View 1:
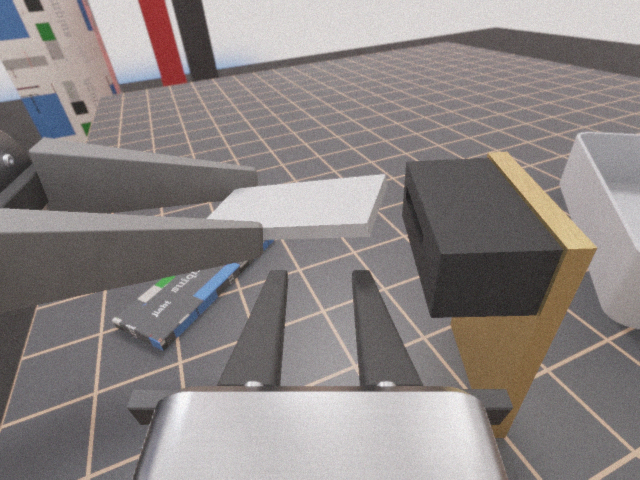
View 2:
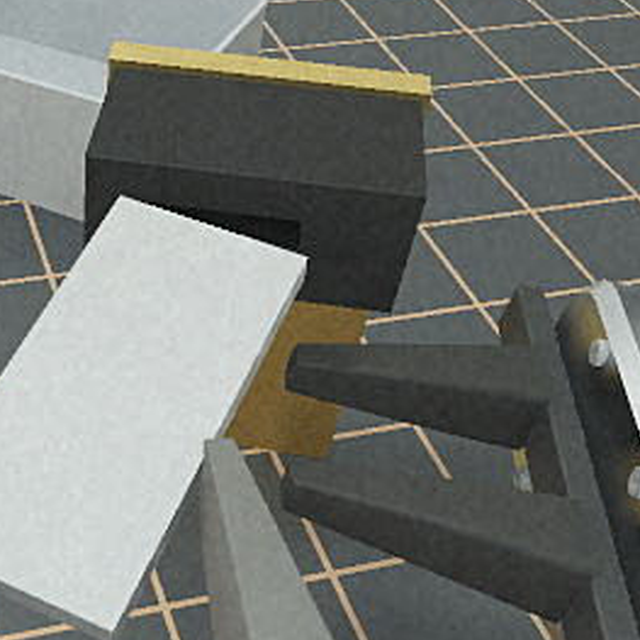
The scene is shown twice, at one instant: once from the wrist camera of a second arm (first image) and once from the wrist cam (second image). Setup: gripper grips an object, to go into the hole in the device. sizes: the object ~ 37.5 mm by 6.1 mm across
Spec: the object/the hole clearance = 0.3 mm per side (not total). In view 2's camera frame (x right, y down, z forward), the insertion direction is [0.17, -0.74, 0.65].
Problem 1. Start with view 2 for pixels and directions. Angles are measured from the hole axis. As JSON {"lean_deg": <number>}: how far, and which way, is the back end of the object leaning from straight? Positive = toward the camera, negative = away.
{"lean_deg": -13}
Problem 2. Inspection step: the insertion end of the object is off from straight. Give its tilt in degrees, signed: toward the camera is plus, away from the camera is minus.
13°
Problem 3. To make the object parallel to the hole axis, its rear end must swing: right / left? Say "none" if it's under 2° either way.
Right
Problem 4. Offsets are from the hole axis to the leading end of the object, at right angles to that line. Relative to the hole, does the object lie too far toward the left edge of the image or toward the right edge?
It lies too far toward the right edge.
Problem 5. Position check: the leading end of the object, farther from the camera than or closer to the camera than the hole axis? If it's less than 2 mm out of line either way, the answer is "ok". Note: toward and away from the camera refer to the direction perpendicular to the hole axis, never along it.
Closer
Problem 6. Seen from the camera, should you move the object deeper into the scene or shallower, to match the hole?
Deeper
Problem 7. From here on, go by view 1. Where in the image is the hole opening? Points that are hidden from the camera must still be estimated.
(413, 215)
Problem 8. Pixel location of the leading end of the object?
(378, 202)
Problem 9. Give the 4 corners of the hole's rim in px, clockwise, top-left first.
(406, 185), (423, 235), (421, 249), (405, 198)
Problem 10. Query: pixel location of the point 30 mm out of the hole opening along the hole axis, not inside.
(340, 217)
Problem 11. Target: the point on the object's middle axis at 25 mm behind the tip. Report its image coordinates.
(320, 206)
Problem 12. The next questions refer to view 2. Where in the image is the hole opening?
(206, 223)
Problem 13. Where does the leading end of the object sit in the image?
(211, 236)
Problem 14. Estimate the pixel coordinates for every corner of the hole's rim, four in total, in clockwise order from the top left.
(113, 197), (303, 221), (297, 249), (112, 225)
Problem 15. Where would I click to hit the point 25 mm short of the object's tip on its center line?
(154, 333)
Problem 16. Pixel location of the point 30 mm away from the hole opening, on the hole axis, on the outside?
(188, 318)
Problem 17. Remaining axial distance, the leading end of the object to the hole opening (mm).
14.9 mm
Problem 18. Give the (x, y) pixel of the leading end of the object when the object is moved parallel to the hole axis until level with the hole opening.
(219, 192)
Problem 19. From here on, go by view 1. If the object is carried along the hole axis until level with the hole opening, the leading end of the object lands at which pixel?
(416, 201)
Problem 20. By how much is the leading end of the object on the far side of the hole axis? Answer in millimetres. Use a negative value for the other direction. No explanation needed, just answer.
-5.6
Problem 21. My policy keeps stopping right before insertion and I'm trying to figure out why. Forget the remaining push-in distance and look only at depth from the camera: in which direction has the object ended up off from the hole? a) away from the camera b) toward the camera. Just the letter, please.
b
